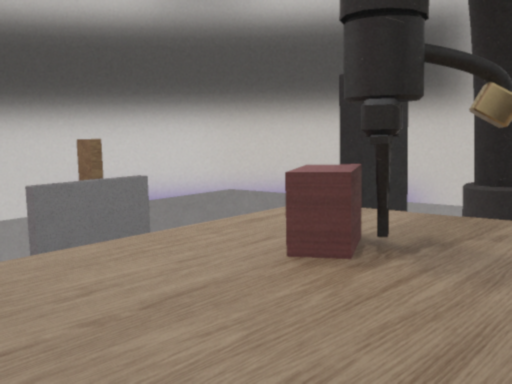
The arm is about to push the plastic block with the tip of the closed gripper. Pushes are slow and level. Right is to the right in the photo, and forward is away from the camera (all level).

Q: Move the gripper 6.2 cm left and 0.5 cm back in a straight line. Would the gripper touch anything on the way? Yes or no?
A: Yes
